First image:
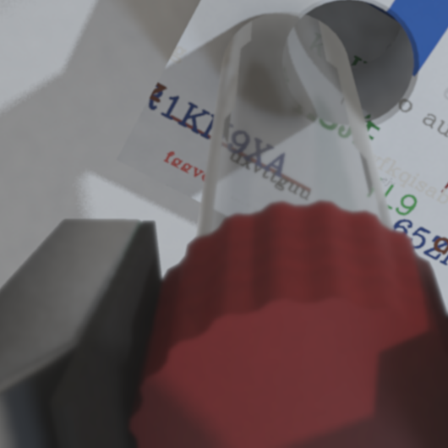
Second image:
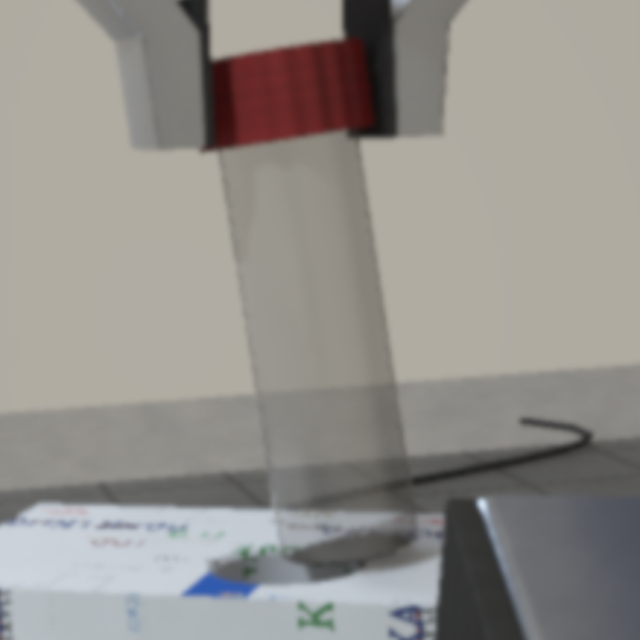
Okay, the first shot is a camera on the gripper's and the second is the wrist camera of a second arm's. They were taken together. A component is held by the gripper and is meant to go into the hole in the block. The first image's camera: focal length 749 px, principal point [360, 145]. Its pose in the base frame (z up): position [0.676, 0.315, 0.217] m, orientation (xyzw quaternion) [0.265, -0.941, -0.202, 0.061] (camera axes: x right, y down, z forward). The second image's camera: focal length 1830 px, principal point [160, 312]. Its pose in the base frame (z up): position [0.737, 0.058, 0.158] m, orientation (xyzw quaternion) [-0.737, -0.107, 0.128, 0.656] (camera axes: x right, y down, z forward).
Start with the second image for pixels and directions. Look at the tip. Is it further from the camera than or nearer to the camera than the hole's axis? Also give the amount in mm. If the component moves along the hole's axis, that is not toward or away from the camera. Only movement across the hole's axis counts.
4.0 mm further
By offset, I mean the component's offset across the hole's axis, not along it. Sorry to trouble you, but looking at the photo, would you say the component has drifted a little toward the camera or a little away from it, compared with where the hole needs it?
away
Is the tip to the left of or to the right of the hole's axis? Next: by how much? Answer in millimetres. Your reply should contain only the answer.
11.0 mm right
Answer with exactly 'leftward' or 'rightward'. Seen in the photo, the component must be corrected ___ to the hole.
leftward
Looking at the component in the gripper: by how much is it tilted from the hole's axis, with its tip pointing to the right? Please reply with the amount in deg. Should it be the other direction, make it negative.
6
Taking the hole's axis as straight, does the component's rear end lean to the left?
Yes
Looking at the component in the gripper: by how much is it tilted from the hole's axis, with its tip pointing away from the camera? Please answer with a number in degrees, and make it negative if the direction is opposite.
-1
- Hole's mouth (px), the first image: [348, 65]
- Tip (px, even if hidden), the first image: [286, 71]
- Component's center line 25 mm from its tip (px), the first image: [289, 129]
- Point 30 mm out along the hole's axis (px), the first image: [346, 127]
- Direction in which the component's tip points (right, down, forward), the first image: [-0.11, -0.46, 0.88]
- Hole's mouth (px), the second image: [286, 564]
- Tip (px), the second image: [350, 549]
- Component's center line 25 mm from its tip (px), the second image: [328, 408]
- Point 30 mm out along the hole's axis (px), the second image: [279, 392]
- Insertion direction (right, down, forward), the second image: [0.05, 0.99, 0.11]
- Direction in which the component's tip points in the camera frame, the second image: [0.16, 0.98, 0.08]
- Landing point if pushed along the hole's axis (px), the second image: [350, 557]
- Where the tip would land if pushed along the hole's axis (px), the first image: [286, 69]
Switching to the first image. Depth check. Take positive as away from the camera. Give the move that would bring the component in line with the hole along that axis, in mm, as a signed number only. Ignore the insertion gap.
-2.5
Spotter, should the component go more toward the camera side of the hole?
Yes
